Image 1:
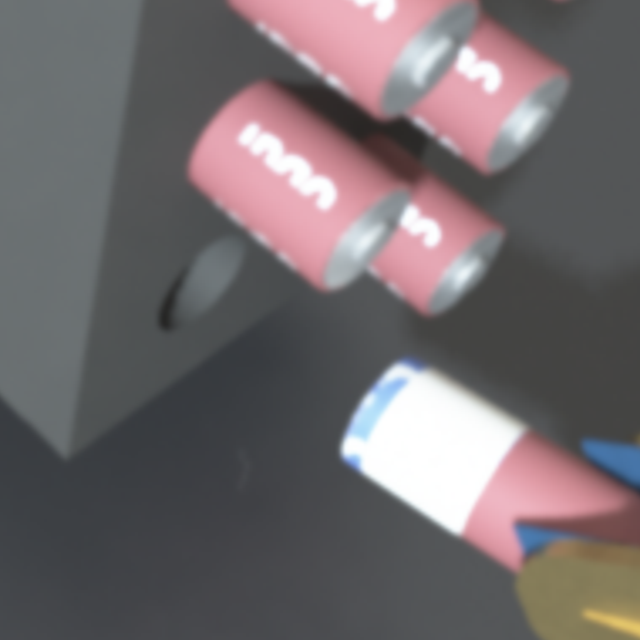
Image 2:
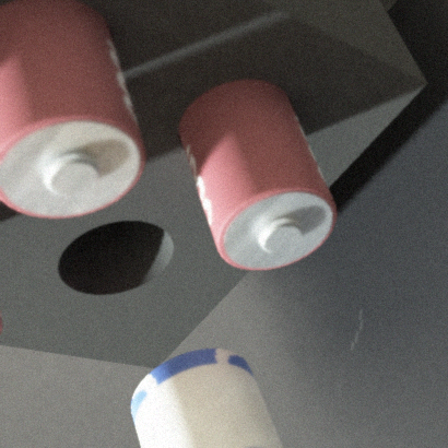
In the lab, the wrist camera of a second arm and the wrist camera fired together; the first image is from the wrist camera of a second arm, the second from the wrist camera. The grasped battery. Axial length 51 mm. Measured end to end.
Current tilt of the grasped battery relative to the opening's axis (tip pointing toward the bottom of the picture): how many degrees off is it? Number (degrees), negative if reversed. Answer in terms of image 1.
+8

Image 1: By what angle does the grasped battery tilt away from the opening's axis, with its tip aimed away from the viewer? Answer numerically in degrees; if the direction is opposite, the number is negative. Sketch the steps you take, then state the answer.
Tip at [377, 406]
20 mm back along its center line: [530, 504]
If it were straight, that would be at [514, 524]
The difference has a component of 0.5 px away from the viewer
At about 1.52 px/mm, that's 0.5 / 1.52 = 0.3 mm
Its tail end leans asin(0.3 / 20) = 1° that way, so its tip points toward the viewer
Answer: -1

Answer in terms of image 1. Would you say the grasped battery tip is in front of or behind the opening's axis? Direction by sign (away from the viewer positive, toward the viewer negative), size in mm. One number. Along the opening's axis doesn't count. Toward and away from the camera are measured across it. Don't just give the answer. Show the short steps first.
Image 1: tip at [377, 406], opening at [201, 283]
Image 2: tip at [192, 390], opening at [116, 258]
Let g be the gap along the axis, d the offset away from image 1's camera, and s the offset downward in image 1
s ≈ -2.6 mm
In image 1 it looks 24.6 mm out along the axis: 0.94 g + 0.35 d = 24.6
In image 2 it looks 4.5 mm across the axis (right is positive): 0.99 d - 0.13 s = 4.5
Solving: g = 24.6 mm, d = 4.2 mm
Answer: +4.2
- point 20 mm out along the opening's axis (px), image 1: [325, 390]
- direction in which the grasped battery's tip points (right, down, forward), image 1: [-0.73, -0.49, 0.47]
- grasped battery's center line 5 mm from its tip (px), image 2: [202, 421]
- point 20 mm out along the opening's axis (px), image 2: [147, 379]
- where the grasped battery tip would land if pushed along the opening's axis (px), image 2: [149, 240]
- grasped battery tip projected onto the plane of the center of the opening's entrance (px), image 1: [225, 276]

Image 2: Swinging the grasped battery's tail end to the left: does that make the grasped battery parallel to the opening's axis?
yes

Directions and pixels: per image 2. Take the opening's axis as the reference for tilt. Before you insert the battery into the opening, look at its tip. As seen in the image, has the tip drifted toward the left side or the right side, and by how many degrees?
The left side, 2 degrees
